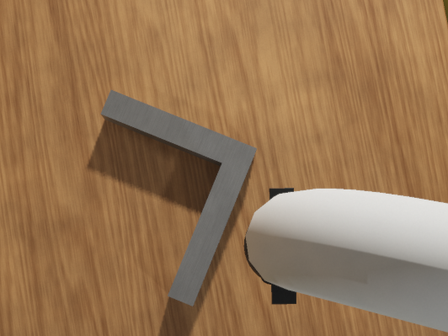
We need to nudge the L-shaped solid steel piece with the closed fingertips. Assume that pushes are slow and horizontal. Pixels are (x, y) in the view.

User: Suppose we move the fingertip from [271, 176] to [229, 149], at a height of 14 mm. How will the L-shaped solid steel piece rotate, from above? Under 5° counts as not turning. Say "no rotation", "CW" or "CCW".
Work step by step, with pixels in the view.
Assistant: In the view, it goes mostly left.
The center of mass is at [192, 181].
The push's line passes above the center of mass.
Pushing left, above the center of mass, turns it counterclockwise.
Answer: CCW
